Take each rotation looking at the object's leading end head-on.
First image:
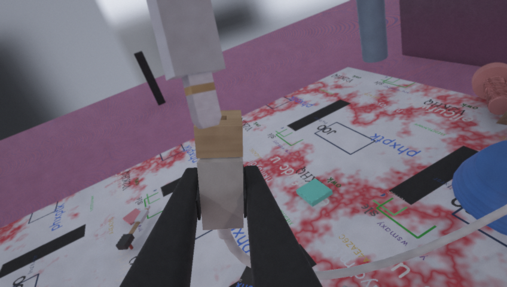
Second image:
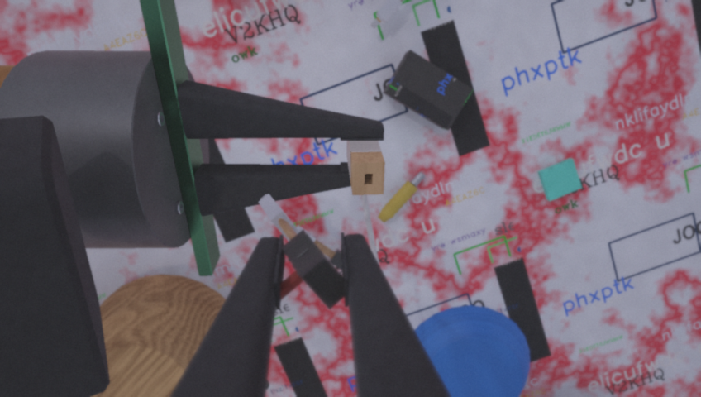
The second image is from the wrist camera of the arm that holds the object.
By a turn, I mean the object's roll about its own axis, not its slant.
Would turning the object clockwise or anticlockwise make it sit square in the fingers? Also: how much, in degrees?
anticlockwise, 34°
